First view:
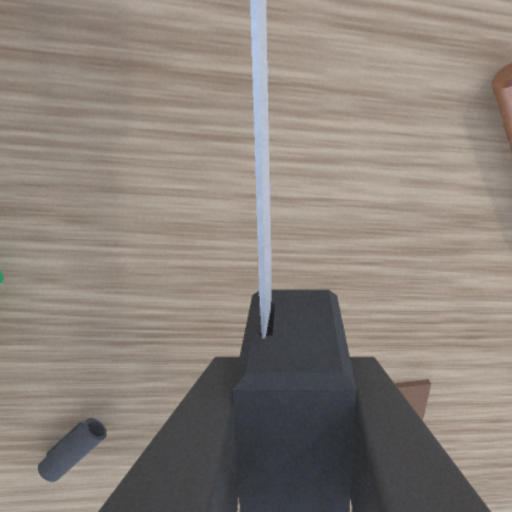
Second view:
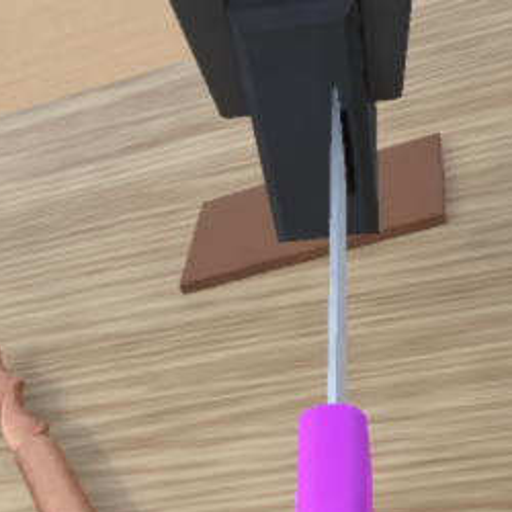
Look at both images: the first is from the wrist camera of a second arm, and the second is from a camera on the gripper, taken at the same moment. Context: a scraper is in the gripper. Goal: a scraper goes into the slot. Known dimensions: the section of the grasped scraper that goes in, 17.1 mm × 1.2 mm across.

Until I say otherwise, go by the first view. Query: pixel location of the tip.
(266, 321)
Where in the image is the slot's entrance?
(267, 318)
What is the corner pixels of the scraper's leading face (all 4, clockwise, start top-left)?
(268, 307), (270, 307), (265, 338), (262, 338)
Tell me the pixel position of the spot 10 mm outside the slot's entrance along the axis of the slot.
(266, 275)
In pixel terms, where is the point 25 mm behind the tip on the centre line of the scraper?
(263, 200)
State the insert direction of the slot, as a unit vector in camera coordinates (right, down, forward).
[0.00, 0.90, 0.44]
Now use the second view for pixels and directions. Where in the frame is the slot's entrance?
(344, 155)
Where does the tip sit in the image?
(339, 129)
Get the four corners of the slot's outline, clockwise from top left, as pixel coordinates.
(331, 111), (347, 109), (357, 195), (342, 196)
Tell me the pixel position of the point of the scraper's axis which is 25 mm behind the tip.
(338, 222)
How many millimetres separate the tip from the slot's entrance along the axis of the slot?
2.1 mm
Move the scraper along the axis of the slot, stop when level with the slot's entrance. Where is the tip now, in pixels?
(339, 122)
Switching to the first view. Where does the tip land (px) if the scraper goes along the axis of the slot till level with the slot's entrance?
(267, 330)
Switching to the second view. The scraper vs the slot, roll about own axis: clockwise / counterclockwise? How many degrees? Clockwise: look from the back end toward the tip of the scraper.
2 degrees clockwise
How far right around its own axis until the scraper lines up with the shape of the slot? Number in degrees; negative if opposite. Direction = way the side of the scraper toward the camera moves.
-2
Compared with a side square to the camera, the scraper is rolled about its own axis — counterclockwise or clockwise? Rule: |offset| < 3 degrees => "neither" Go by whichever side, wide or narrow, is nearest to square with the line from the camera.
counterclockwise
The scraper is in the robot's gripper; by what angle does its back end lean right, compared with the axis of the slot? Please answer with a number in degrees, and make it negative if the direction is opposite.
0
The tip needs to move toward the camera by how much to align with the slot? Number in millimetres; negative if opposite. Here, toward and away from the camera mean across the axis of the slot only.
-6.9
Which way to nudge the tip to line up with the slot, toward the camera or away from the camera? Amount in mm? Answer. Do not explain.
6.9 mm away
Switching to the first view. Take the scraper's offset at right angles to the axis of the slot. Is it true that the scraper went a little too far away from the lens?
No
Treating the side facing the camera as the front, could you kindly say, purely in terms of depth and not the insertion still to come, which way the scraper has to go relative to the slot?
Toward the back
